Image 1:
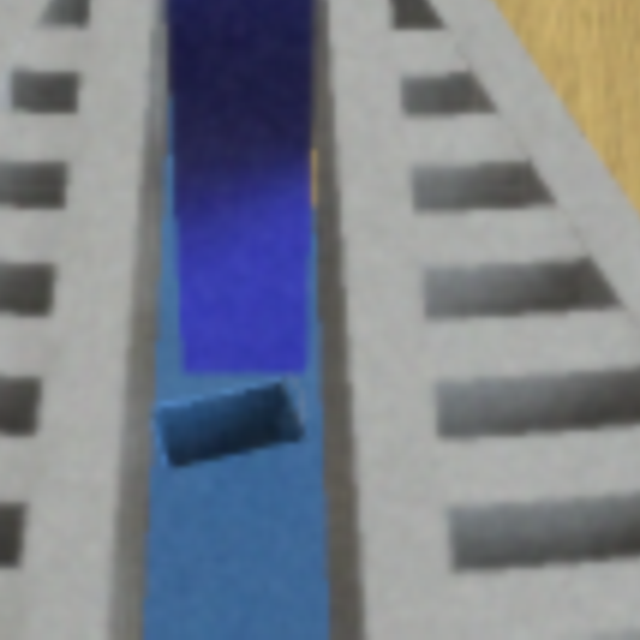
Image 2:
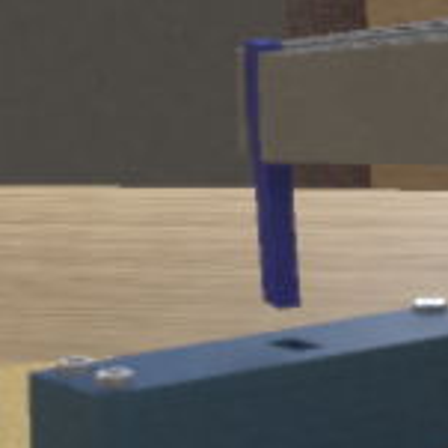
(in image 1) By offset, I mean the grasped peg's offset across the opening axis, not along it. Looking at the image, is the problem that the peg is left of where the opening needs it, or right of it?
It's right of it.
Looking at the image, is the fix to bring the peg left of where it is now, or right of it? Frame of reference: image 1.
The fix is to bring it left.
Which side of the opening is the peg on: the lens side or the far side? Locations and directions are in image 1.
the far side
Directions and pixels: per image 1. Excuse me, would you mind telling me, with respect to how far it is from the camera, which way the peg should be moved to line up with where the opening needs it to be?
Nearer the camera
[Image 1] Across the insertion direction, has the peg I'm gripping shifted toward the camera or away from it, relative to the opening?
It has shifted away from the camera.
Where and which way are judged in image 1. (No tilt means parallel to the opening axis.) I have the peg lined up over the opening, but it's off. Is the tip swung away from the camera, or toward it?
Toward the camera.
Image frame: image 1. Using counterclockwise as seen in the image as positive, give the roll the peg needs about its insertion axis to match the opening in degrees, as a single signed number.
17
